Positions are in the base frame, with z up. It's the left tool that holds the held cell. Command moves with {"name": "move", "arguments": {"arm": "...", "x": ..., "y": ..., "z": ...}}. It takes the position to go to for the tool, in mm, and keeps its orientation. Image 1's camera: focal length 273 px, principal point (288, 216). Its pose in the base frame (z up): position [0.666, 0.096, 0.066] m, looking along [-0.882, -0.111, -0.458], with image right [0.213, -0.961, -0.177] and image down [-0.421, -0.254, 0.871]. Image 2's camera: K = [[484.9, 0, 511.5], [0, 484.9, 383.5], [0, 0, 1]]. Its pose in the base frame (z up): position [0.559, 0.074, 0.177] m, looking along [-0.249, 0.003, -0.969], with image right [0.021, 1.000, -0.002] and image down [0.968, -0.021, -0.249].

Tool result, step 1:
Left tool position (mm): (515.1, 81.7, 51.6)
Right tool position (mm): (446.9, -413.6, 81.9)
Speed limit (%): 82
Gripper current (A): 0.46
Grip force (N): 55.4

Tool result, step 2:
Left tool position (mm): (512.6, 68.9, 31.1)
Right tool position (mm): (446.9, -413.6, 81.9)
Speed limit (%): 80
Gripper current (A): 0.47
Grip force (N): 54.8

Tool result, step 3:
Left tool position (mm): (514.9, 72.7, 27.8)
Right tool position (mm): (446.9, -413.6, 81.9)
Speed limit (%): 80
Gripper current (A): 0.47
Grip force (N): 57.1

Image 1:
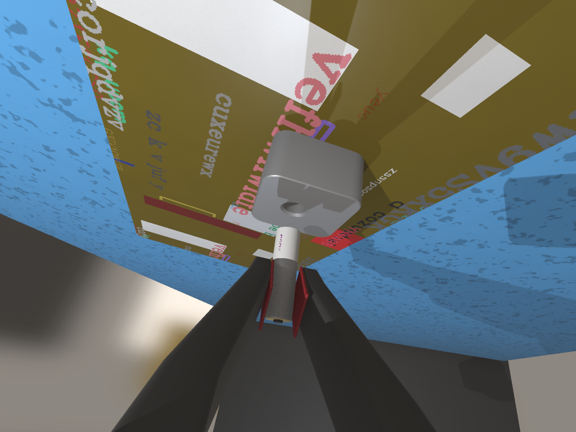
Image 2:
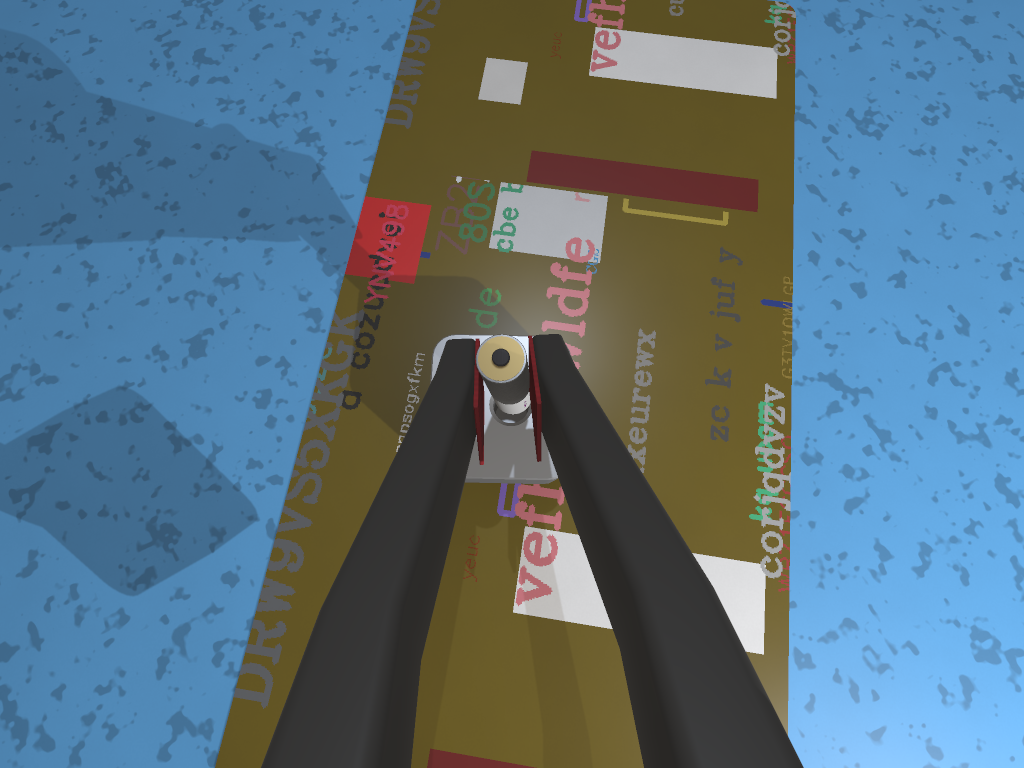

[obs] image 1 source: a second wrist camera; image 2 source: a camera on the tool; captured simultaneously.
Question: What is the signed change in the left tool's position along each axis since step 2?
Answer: (2.3, 3.8, -3.3)

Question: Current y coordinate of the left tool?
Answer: 72.7

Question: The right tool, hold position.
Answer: {"name": "move", "arguments": {"arm": "right", "x": 446.9, "y": -413.6, "z": 81.9}}
